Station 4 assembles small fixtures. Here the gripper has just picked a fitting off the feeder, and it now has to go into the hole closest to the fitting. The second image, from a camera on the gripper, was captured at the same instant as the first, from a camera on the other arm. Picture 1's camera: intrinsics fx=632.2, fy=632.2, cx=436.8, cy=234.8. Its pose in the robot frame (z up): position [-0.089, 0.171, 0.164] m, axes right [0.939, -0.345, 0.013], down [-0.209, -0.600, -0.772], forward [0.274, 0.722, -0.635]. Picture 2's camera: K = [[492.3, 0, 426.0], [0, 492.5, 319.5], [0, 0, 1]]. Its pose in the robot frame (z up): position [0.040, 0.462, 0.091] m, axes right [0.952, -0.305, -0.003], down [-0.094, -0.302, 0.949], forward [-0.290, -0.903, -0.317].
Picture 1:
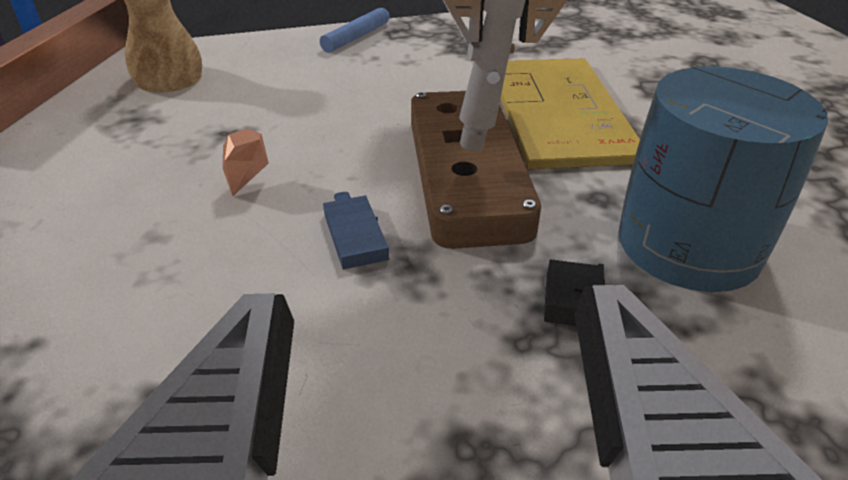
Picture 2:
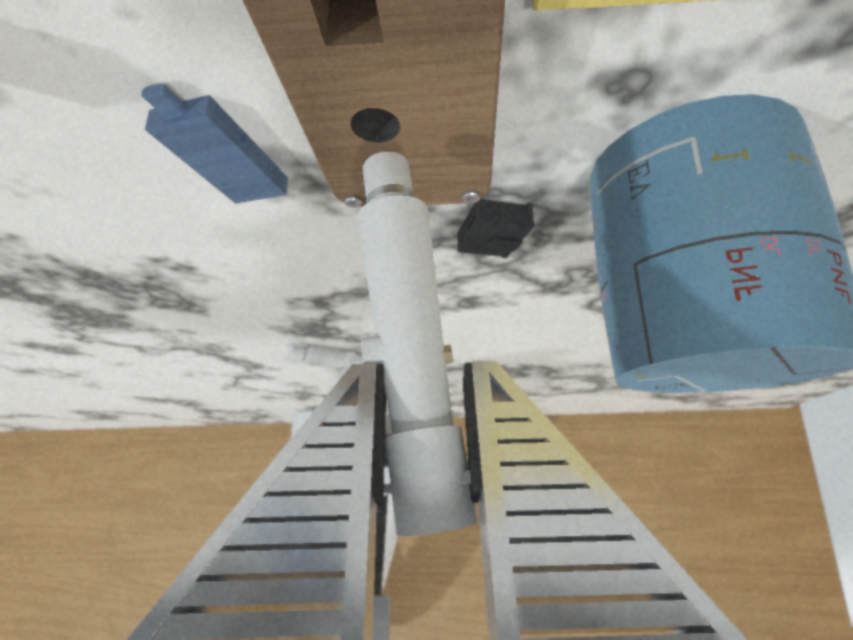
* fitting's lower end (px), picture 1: (471, 145)
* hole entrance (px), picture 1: (464, 168)
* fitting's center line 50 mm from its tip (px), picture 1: (498, 29)
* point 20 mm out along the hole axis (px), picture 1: (466, 127)
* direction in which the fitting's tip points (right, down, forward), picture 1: [-0.16, 0.76, 0.63]
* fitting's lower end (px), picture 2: (385, 165)
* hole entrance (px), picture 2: (375, 126)
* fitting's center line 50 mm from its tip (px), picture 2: (418, 395)
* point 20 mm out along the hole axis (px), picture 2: (372, 204)
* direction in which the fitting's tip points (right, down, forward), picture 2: [-0.14, -0.94, 0.30]
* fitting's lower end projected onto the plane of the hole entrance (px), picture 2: (387, 123)
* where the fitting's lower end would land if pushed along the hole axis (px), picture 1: (470, 167)

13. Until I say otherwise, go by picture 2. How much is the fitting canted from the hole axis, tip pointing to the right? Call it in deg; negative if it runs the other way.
-8

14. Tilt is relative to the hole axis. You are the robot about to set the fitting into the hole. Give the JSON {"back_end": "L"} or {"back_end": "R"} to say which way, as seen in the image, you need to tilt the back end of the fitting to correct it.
{"back_end": "L"}

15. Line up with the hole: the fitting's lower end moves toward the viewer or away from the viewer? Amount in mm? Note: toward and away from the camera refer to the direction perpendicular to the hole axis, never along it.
away, 1 mm

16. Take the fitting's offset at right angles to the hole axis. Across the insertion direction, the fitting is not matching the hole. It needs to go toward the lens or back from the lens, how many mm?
Back from the lens, 1 mm.

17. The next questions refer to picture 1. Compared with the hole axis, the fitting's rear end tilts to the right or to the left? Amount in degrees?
right, 8°

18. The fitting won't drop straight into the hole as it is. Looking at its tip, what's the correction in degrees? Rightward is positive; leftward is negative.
+8°
